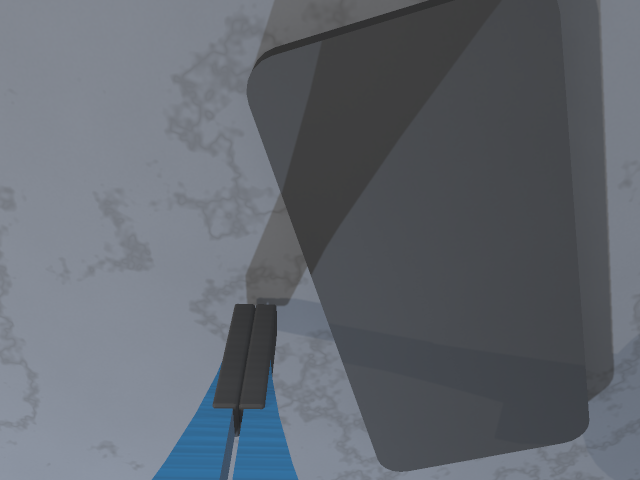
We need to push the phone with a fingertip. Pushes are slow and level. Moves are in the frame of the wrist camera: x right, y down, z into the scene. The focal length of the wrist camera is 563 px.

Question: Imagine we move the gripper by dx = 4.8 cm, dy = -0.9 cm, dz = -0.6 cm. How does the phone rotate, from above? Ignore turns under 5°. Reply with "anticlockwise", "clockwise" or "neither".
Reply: neither

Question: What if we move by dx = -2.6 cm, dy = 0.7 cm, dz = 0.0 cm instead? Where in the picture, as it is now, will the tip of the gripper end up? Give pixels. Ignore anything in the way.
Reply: (165, 343)

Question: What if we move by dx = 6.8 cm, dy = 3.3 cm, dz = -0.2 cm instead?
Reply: (500, 438)
